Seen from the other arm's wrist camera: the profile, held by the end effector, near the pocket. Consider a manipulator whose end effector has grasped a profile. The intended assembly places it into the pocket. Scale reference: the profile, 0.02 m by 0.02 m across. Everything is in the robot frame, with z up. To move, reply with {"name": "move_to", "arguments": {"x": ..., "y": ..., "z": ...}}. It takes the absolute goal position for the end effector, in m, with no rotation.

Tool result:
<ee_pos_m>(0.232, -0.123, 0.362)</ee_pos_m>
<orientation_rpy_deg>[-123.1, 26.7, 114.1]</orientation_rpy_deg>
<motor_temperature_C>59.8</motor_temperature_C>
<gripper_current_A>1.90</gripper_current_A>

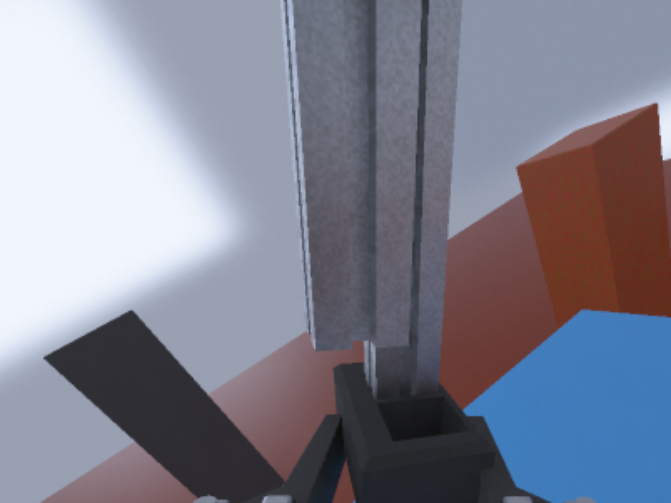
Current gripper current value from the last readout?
1.90 A
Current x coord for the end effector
0.232 m
